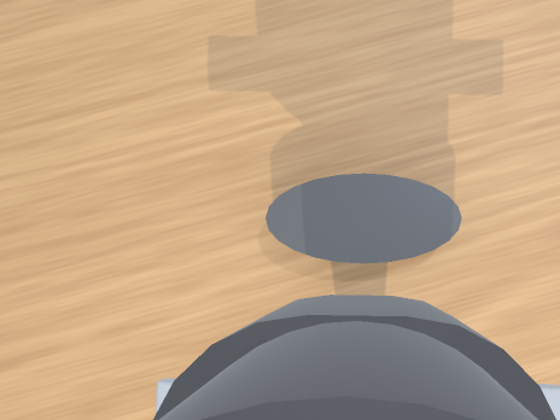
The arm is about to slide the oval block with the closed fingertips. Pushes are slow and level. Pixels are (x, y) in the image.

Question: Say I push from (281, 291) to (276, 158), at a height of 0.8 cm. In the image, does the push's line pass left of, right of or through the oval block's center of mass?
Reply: Left of it

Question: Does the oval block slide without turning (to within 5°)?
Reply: No.
